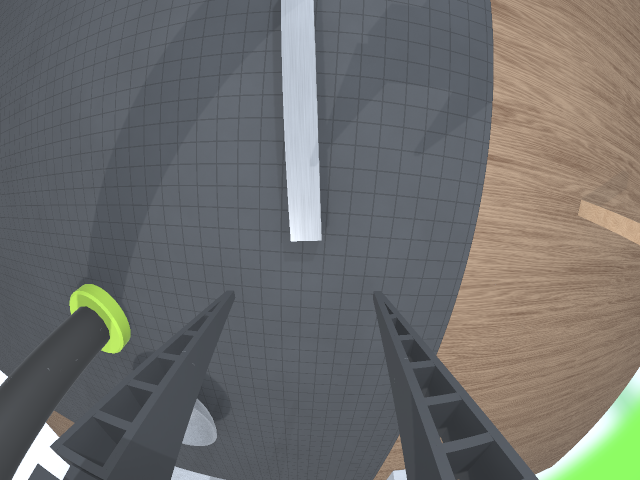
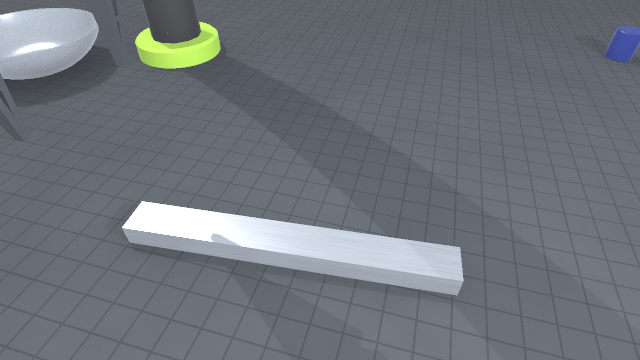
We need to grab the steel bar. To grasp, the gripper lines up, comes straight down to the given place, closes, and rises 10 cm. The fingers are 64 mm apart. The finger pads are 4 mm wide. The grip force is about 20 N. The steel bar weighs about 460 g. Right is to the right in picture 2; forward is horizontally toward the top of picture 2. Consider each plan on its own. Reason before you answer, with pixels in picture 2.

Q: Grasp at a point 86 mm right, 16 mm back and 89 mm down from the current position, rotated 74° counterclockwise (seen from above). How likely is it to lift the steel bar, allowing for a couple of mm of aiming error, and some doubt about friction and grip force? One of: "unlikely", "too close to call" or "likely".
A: Open fingertips: (233, 227) and (326, 268)
Their height above the table: 8 mm
Way in: a finger hits the steel bar at (234, 219).
Answer: unlikely

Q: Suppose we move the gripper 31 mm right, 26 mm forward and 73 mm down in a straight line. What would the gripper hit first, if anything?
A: Path of the gripper's tip: (79, 96) to (193, 177)
Height above the table: 97 mm to 24 mm
Nothing is in the way.
Answer: Nothing

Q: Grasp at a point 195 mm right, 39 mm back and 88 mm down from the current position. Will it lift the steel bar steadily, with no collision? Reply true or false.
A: Open fingertips: (484, 335) and (473, 234)
Their height above the table: 9 mm
Way in: clear.
Between the pads: nothing. They close 7 mm to the side of it.
Answer: false

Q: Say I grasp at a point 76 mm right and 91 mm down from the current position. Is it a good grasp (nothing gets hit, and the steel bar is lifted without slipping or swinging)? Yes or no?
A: Open fingertips: (244, 270) and (278, 193)
Their height above the table: 6 mm
Way in: clear.
The fingers overlap it by 8 mm from their tips.
Width at the pads: 22 mm
Once gripped, the pads press on it head-on.
Weight: about 460 g
Center of mass: (287, 244), 18 mm horizontally from the middle of where it's gripped
The pads can hold that.
Answer: Yes

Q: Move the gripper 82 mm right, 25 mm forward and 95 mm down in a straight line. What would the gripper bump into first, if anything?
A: Path of the gripper's tip: (79, 96) to (276, 203)
Height above the table: 97 mm to 2 mm
After 113 mm, a finger hits the steel bar at (239, 231).
Answer: The steel bar
